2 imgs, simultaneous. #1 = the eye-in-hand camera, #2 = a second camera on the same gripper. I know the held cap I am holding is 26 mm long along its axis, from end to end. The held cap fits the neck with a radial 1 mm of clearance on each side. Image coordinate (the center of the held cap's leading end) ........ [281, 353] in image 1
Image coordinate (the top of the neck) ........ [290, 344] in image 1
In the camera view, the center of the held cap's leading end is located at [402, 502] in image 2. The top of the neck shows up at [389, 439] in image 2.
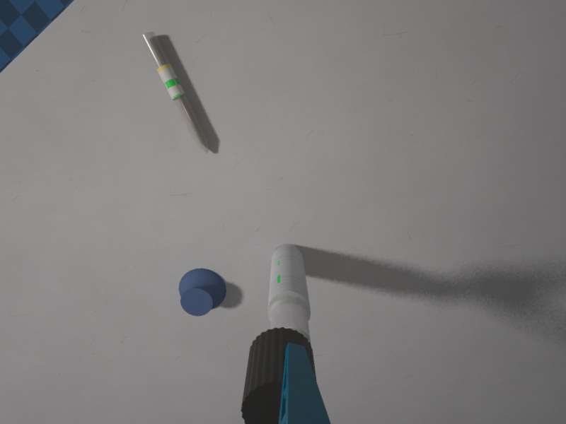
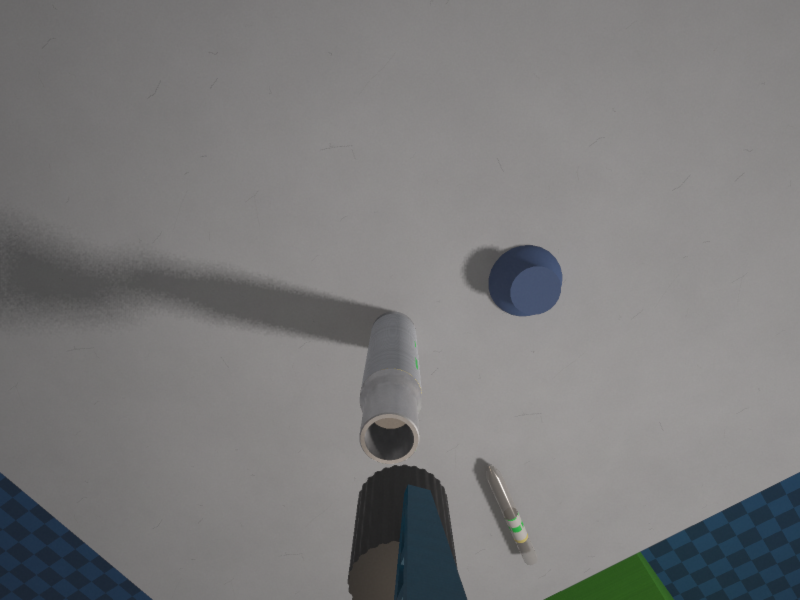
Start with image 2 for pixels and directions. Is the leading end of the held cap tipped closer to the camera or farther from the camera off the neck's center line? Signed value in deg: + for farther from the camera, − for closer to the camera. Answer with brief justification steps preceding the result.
Leading end at [402, 502]
10 mm back along its center line: [402, 529]
If it were straight, that would be at [402, 529]
The difference has a component of 0.0 px closer to the camera
At about 2.84 px/mm, that's 0.0 / 2.84 = 0.0 mm
Its rear end leans asin(0.0 / 10) = 0° that way
Final answer: 0
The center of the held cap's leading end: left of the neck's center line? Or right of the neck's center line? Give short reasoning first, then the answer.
Leading end at [402, 502], neck at [389, 439]
Gap along the axis ≈ 16.9 mm
Pushed straight on, it lands at [402, 464]
Its miss has a component of 13.3 px right
Scale that way ≈ 2.97 px/mm
Offset = 13.3 / 2.97 = 4.5 mm
Final answer: Right
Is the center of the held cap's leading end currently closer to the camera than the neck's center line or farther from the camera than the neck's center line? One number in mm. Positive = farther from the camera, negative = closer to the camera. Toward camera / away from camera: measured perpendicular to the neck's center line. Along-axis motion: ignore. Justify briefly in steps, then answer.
Image 2: leading end at [402, 502], neck at [389, 439]
Image 1: leading end at [281, 353], neck at [290, 344]
Let g be the gap along the axis, d the offset away from image 2's camera, and s the offset to the right in image 2
s ≈ 4.5 mm
In image 2 it looks 17.8 mm out along the axis: 0.58 g + 0.81 d - 0.02 s = 17.8
In image 1 it looks 3.5 mm out along the axis: 0.66 g - 0.75 d - 0.04 s = 3.5
Solving: g = 16.9 mm, d = 10.0 mm
Final answer: 10.0
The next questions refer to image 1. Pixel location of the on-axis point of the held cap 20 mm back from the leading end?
[280, 395]
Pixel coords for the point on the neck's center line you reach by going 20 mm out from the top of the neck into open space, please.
[291, 378]
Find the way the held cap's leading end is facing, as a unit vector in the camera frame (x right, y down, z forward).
[0.00, -0.30, 0.96]
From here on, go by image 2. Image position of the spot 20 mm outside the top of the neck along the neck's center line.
[387, 481]
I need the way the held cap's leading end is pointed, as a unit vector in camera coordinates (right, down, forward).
[0.00, -0.30, 0.96]
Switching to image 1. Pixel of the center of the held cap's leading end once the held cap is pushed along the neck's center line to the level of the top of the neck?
[281, 327]
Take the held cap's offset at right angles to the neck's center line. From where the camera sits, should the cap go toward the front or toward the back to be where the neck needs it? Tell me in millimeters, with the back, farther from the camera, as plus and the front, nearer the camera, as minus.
+10.1 mm
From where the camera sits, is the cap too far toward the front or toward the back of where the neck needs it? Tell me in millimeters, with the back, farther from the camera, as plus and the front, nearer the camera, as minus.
-10.1 mm
